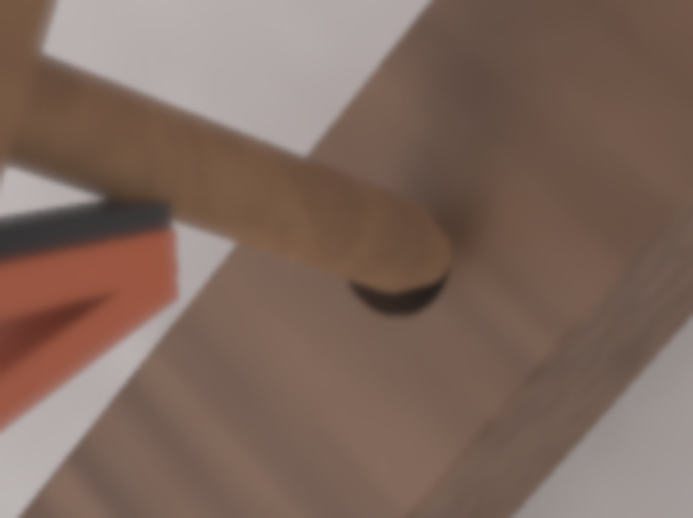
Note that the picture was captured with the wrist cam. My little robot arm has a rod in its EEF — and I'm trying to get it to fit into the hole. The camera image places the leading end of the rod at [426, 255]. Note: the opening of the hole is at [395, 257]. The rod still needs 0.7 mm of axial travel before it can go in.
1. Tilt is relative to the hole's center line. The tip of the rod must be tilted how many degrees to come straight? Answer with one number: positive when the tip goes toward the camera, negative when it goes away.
-6°
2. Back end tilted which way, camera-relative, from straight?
Away from the camera.
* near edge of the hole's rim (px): [449, 250]
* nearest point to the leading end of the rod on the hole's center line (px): [390, 258]
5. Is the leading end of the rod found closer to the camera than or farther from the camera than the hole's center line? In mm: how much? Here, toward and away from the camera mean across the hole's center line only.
closer, 3 mm
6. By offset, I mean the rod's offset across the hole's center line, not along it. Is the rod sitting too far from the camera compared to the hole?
No
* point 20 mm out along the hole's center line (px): [266, 274]
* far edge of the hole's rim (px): [342, 264]
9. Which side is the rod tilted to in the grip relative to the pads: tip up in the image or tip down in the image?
down
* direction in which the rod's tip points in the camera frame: [0.63, 0.31, 0.71]
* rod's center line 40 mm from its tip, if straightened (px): [137, 294]
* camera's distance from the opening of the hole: 15.7 cm
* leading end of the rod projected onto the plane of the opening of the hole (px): [430, 254]
